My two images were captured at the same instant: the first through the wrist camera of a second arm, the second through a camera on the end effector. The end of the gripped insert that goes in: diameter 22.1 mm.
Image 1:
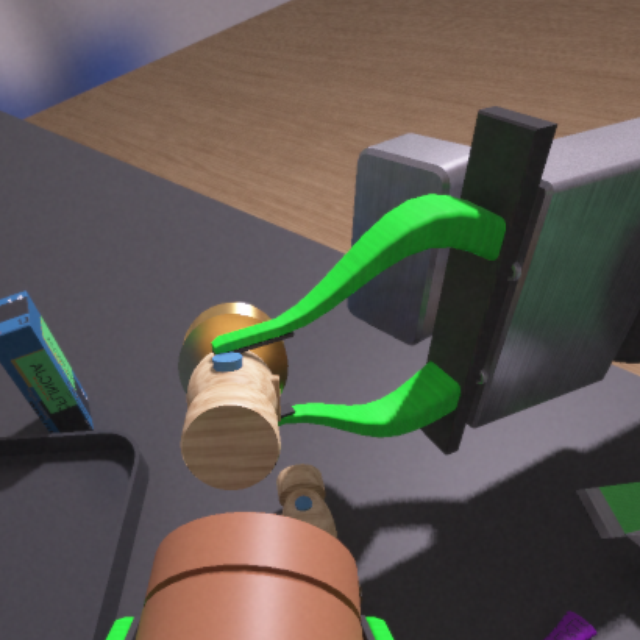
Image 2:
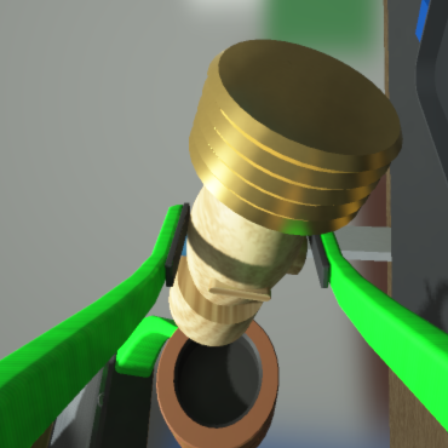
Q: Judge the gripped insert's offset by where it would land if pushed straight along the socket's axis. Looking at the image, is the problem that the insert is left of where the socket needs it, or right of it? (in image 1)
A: It's left of it.
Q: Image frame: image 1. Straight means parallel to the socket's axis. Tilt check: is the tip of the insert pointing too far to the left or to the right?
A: right
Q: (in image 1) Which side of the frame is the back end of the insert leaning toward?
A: Left
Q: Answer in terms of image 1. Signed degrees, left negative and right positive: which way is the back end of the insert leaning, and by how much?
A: -4°
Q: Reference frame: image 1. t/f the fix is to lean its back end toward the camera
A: true
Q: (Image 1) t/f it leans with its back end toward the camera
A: false
